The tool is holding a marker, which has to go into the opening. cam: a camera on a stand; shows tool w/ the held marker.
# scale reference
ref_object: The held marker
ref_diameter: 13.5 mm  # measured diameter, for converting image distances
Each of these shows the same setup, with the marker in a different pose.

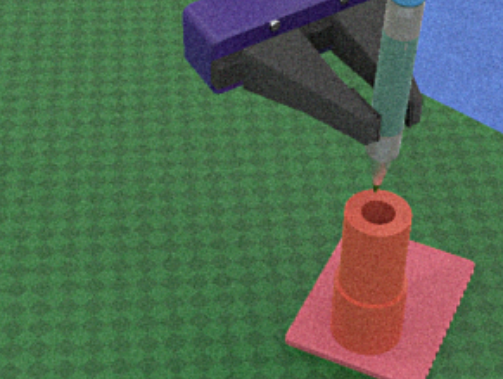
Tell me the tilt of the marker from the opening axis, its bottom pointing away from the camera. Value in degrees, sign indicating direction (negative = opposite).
9
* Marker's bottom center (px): (375, 191)
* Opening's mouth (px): (378, 212)
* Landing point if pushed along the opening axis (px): (372, 216)
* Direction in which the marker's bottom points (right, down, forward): [-0.04, 0.74, 0.67]

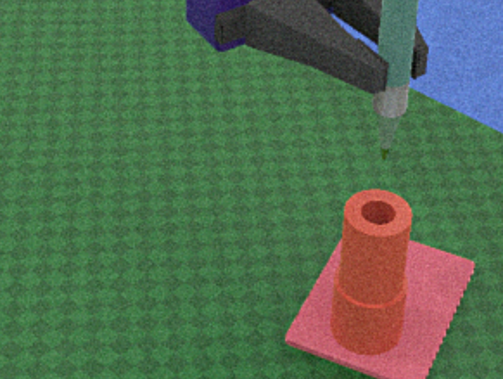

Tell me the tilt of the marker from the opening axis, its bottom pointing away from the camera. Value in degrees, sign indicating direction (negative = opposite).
0
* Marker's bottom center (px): (383, 158)
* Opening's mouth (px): (378, 212)
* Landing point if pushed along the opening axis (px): (378, 212)
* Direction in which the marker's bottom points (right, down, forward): [-0.02, 0.84, 0.54]

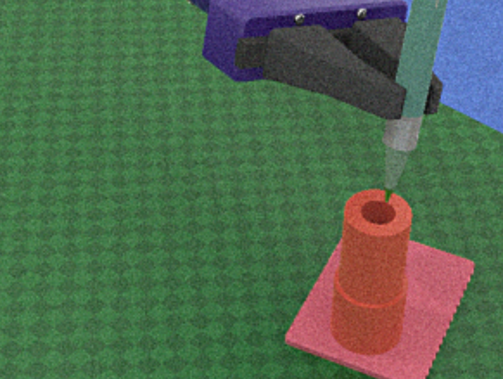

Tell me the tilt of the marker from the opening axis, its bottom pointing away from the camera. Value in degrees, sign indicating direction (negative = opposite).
-15
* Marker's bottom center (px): (386, 201)
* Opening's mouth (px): (378, 212)
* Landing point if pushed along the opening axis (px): (384, 220)
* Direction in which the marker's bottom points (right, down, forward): [-0.15, 0.93, 0.32]

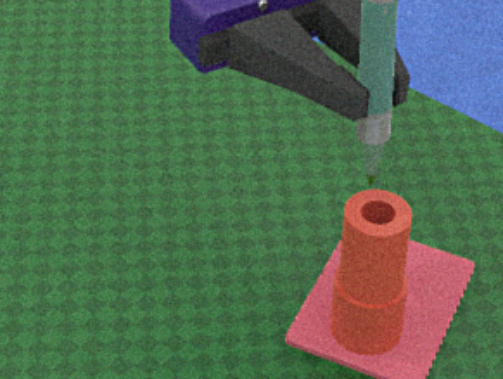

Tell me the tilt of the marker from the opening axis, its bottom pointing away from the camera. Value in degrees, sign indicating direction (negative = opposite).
0
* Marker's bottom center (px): (370, 185)
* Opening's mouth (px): (378, 212)
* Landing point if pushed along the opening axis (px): (367, 216)
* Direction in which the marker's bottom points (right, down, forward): [0.01, 0.84, 0.54]

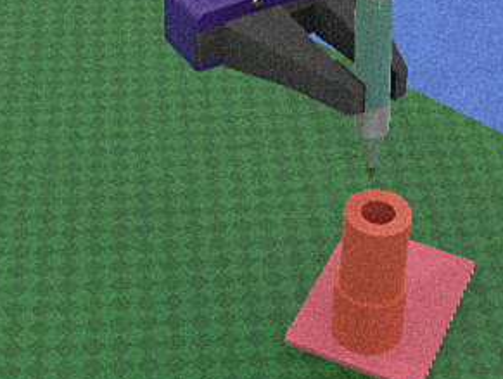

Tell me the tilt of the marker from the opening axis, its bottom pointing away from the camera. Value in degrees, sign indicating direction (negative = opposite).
3
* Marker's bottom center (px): (370, 176)
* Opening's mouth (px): (378, 212)
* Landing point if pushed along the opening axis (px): (366, 222)
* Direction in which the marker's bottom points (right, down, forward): [0.04, 0.82, 0.58]
